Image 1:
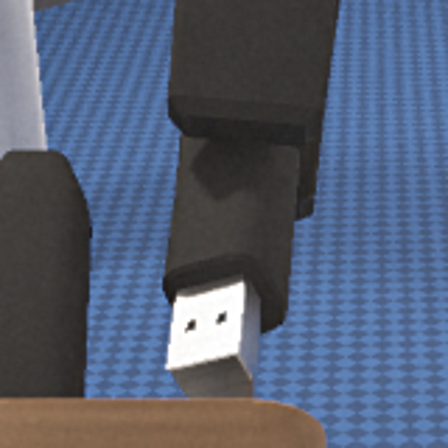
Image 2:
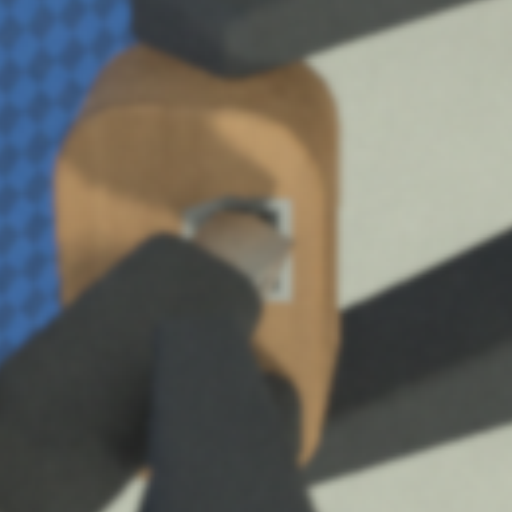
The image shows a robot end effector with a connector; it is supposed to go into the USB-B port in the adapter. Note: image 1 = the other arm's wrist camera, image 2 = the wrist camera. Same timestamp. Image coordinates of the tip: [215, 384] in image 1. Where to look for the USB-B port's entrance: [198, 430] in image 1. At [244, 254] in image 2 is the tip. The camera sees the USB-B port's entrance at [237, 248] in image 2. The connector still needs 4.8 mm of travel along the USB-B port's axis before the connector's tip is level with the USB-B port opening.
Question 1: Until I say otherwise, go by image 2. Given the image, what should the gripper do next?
Swing the connector's tail end 15° right, pivoting on its tip. Roll it 23° counterclockwise, as seen from its tail end. Shift the connector 0.0007 m left and 0.0021 m farther from the camera. Then guide it straight in.
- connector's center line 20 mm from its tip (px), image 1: [230, 252]
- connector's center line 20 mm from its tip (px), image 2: [150, 345]
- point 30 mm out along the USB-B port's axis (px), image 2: [184, 419]
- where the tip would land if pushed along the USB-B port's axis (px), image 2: [251, 230]
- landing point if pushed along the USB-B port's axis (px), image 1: [215, 425]
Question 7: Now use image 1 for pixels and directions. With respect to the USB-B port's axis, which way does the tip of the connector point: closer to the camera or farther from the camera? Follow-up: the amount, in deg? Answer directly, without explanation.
14° closer
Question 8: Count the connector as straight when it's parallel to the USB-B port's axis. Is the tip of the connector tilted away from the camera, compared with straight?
No
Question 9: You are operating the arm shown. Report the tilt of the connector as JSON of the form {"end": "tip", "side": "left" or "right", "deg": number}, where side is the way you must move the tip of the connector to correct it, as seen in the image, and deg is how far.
{"end": "tip", "side": "right", "deg": 4}
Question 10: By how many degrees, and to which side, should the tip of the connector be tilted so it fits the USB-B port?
4° to the right
